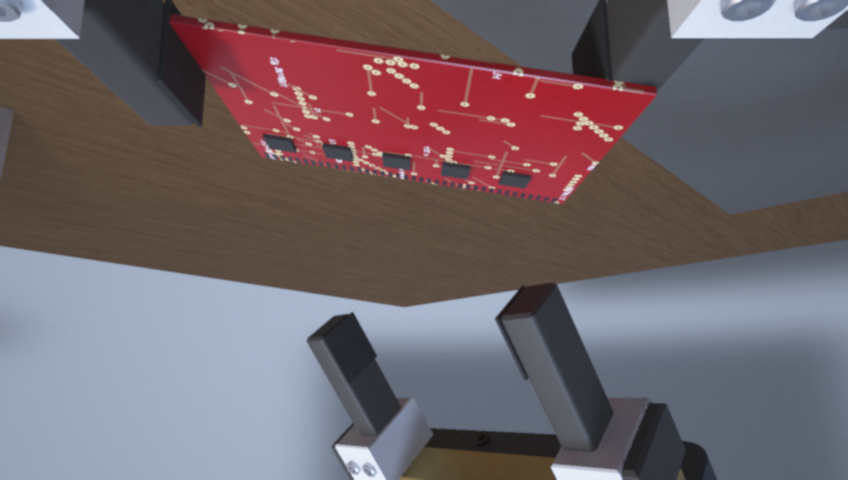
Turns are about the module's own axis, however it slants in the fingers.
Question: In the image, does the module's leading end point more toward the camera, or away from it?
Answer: away

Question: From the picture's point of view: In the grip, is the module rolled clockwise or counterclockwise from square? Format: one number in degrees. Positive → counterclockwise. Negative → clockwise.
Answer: -10
